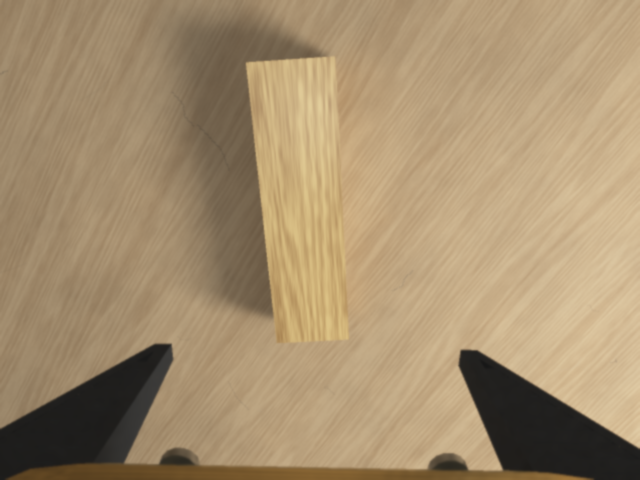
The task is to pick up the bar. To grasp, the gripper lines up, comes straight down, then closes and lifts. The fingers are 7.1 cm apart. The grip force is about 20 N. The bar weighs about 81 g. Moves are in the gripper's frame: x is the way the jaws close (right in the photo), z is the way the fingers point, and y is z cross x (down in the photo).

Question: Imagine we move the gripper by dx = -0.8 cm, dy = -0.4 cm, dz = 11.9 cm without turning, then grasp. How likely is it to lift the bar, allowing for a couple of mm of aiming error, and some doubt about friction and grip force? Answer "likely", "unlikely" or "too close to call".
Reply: likely
